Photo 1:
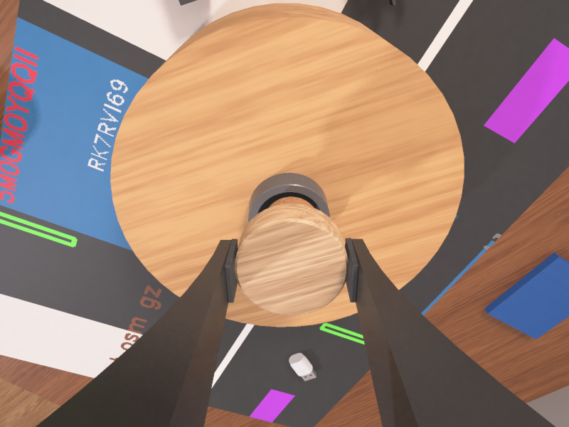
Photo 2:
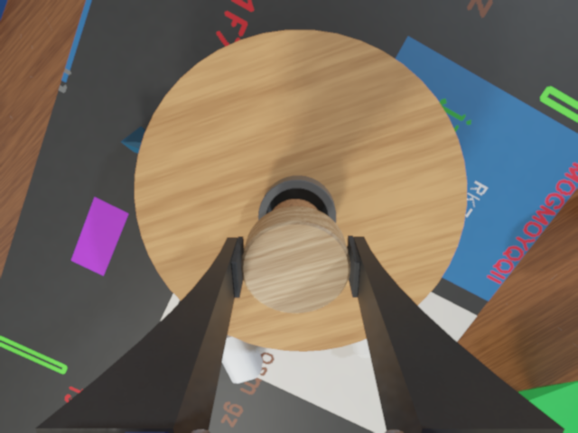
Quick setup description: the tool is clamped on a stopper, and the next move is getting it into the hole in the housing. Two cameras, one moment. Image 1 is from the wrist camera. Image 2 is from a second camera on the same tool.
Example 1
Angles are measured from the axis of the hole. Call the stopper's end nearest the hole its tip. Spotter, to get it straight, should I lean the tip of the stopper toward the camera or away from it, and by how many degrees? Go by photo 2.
Away from the camera, 8°

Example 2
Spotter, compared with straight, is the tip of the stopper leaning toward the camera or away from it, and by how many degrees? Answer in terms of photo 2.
Toward the camera, 8°

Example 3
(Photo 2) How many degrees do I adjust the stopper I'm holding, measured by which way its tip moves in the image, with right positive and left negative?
4°

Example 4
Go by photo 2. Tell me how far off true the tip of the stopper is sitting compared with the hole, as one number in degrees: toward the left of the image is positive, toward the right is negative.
4°

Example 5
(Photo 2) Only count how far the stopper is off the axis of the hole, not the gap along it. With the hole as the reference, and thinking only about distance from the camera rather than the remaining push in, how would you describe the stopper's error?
Further from the camera than the target

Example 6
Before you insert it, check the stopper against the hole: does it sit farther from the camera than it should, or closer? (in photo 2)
Farther
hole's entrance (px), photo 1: (289, 220)
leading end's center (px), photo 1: (291, 222)
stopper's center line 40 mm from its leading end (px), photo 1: (291, 266)
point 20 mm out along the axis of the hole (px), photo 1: (291, 245)
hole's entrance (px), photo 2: (297, 218)
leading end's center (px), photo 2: (295, 223)
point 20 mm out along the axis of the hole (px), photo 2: (295, 231)
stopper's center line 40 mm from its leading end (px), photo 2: (295, 266)
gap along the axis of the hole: 0.35 cm
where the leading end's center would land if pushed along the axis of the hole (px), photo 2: (295, 221)
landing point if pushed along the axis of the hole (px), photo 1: (290, 218)
